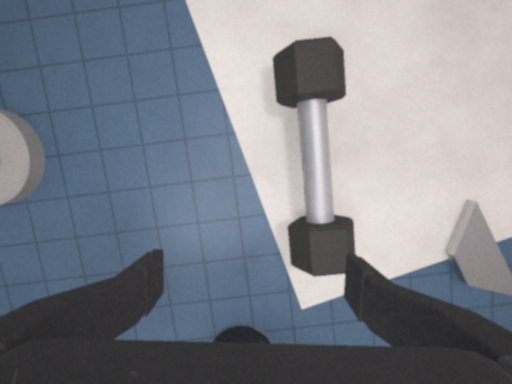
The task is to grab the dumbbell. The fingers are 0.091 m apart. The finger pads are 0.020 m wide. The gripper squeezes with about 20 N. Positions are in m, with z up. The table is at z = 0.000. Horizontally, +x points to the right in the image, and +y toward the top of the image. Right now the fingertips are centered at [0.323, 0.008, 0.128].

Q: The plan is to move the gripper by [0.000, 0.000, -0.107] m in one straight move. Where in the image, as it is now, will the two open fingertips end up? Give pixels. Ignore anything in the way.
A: [204, 221] and [306, 223]

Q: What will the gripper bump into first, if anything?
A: The dumbbell
